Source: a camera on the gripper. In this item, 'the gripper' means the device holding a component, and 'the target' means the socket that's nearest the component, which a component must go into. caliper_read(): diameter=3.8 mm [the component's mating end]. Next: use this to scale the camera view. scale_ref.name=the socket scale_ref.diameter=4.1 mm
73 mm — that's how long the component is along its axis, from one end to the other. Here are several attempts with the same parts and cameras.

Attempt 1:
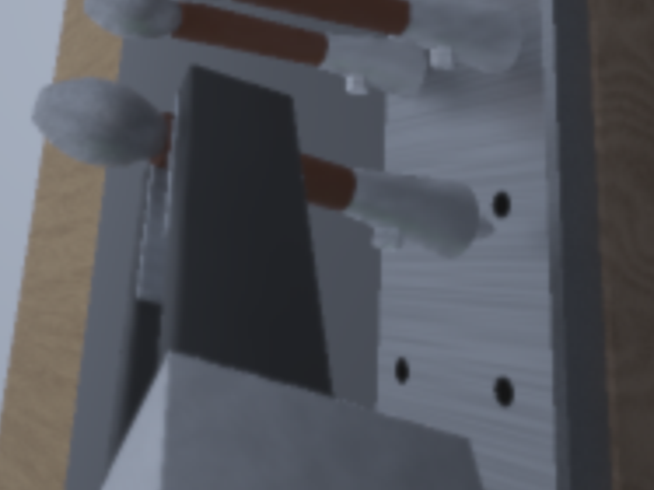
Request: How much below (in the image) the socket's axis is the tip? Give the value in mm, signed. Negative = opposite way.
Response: 4
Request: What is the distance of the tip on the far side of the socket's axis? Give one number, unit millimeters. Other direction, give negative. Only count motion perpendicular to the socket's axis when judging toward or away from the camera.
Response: -4
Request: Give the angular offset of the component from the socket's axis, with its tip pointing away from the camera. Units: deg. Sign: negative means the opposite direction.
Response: 3
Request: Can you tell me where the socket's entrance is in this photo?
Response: [501, 205]
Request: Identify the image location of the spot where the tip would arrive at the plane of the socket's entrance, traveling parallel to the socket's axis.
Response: [515, 233]

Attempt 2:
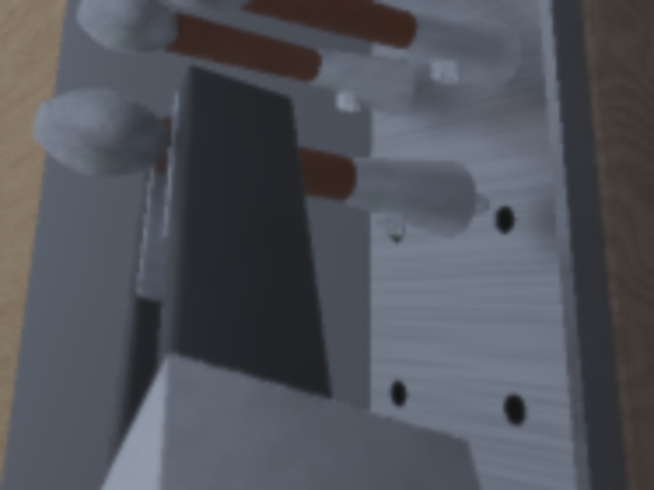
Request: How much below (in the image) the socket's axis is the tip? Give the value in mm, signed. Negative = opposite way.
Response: -2
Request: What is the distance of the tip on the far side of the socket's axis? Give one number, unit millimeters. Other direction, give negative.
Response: -1
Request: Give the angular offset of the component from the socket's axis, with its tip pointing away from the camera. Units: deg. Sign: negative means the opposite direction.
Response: 0
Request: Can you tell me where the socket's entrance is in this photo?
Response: [504, 219]
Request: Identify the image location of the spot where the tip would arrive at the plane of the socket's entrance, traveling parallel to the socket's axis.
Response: [510, 210]

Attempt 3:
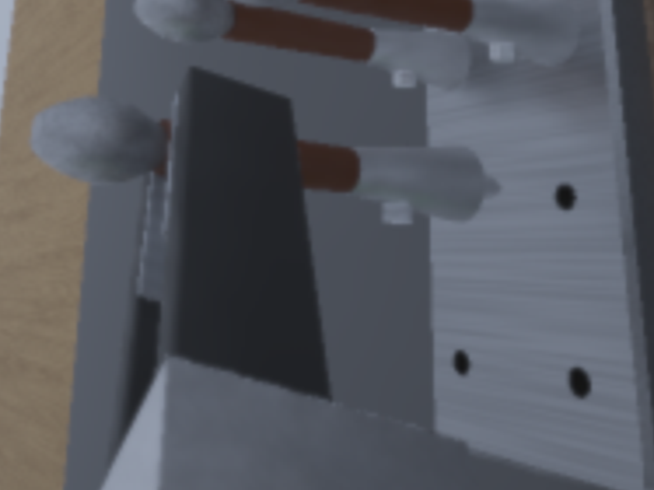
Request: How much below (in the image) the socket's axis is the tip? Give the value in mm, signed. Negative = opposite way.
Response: 0
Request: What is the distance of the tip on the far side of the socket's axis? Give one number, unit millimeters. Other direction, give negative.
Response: 0
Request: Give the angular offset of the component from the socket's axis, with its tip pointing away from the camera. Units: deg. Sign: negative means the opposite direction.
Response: 0
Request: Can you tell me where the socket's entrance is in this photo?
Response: [565, 196]
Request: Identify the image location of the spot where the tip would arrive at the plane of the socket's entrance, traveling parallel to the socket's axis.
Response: [565, 196]

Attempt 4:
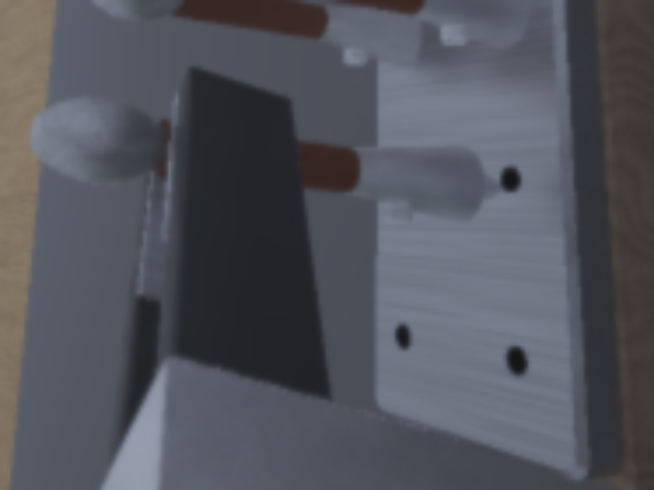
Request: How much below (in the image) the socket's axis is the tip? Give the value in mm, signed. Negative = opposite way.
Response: 2
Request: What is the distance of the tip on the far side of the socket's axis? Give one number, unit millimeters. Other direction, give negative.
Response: -4
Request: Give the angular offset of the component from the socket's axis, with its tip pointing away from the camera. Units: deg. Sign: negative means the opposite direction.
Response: -3
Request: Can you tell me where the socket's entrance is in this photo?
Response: [510, 179]
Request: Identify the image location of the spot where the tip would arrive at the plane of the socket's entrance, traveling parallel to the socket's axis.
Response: [527, 191]

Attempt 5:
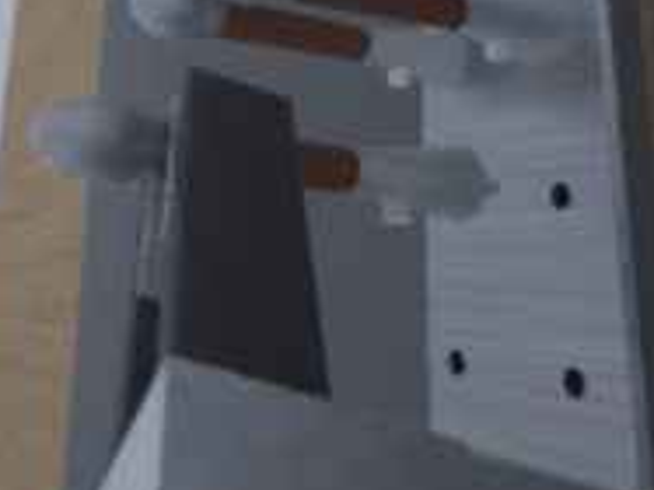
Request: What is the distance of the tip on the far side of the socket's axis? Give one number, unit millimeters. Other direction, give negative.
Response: 0
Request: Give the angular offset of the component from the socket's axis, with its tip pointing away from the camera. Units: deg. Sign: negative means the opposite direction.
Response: 0
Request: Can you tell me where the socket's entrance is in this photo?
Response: [560, 196]
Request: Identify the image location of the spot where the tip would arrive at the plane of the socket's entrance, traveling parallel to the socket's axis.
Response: [560, 196]

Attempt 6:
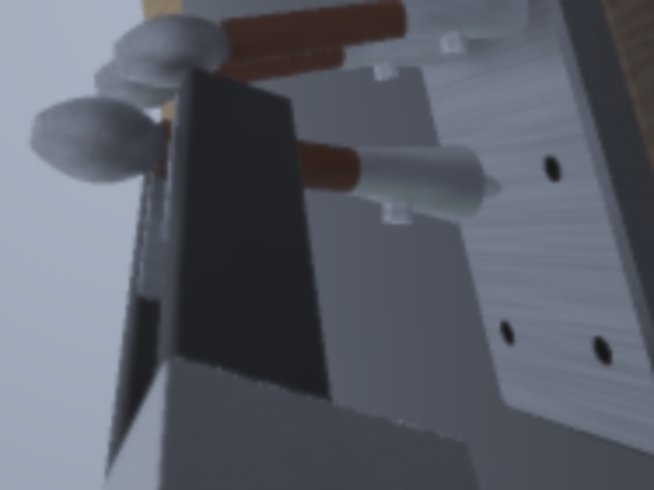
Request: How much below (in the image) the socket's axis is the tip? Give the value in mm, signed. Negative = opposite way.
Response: 1
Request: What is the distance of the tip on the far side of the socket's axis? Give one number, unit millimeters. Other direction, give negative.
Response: 0
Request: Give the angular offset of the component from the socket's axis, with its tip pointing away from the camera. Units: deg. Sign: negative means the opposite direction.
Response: 13
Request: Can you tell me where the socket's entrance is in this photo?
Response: [552, 168]
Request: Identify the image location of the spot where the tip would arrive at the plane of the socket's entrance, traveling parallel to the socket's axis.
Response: [554, 176]

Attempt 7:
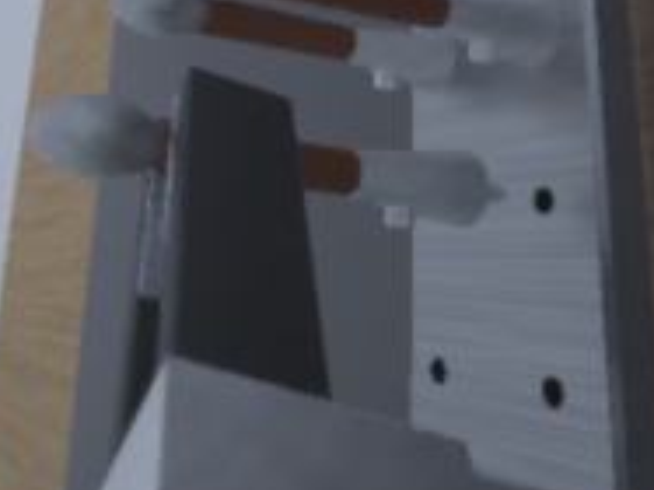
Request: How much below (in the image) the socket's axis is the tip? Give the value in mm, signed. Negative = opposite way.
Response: 0
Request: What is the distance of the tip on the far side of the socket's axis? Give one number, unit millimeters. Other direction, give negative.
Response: 0
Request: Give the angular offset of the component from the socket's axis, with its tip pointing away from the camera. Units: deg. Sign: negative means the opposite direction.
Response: 0
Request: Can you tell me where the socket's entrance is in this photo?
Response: [543, 200]
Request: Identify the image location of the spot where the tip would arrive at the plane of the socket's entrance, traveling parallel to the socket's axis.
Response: [543, 200]

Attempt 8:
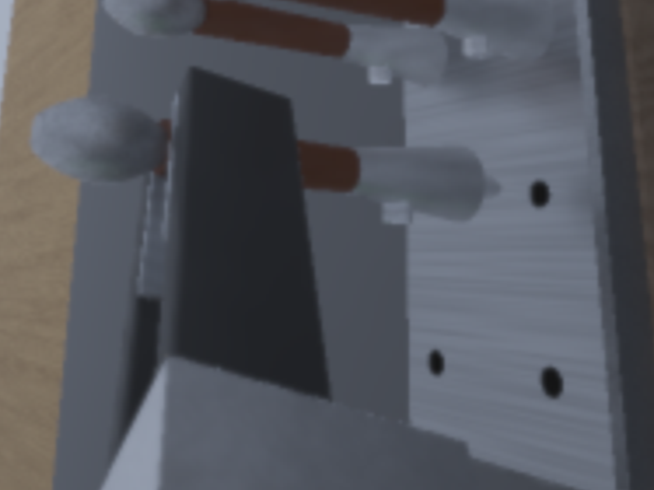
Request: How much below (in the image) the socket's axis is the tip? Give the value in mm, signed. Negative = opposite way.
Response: 0
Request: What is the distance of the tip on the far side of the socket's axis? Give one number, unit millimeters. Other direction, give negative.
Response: 0
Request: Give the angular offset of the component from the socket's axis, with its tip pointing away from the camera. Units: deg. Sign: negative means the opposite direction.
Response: 0
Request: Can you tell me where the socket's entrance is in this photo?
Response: [539, 194]
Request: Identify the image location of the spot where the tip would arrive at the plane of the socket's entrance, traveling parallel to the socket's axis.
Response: [539, 193]
